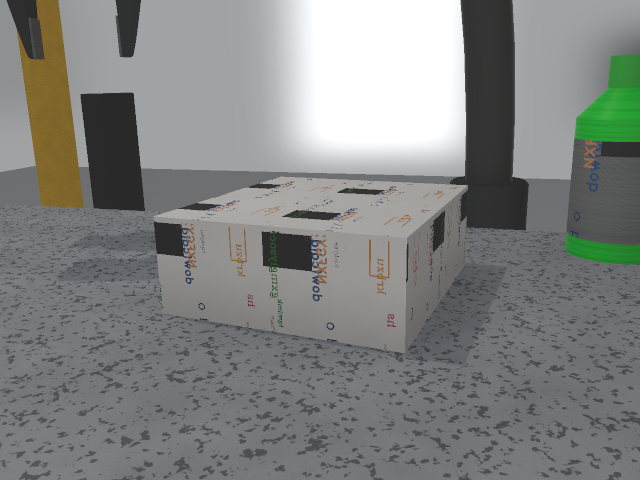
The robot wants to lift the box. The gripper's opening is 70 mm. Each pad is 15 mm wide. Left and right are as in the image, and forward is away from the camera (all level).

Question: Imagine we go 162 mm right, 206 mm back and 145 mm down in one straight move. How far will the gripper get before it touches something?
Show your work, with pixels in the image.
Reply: Path of the gripper's tip: [81, 58] to [259, 305]
Height above the table: 159 mm to 14 mm
After 204 mm, a finger hits the box at [241, 200].
Answer: About 204 mm
